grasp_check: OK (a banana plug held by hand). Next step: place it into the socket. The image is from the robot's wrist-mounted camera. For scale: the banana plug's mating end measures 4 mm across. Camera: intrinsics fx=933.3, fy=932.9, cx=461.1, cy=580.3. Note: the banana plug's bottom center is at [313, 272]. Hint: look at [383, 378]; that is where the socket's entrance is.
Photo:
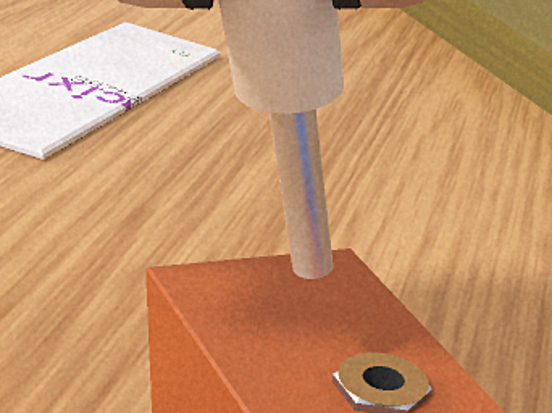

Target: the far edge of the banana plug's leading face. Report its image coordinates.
[314, 263]
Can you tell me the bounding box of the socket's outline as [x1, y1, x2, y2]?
[362, 366, 404, 390]
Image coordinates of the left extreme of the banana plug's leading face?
[299, 271]
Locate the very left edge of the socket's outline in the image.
[362, 375]
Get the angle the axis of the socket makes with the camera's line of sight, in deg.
57
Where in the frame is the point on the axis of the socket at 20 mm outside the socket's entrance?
[412, 200]
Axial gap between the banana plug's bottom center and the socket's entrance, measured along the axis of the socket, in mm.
11.4 mm
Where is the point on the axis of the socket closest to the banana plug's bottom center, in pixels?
[399, 283]
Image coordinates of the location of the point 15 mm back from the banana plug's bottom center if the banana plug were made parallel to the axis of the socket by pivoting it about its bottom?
[328, 115]
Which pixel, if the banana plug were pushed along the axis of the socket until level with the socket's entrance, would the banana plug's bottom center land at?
[304, 369]
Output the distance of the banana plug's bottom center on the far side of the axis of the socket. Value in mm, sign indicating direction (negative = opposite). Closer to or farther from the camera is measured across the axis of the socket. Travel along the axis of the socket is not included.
-0.7
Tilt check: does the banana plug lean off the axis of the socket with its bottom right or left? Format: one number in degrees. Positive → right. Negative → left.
+10
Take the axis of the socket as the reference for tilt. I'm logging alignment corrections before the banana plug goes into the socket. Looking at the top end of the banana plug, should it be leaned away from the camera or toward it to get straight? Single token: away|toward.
away
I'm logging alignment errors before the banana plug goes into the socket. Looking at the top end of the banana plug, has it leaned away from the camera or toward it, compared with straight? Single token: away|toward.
toward
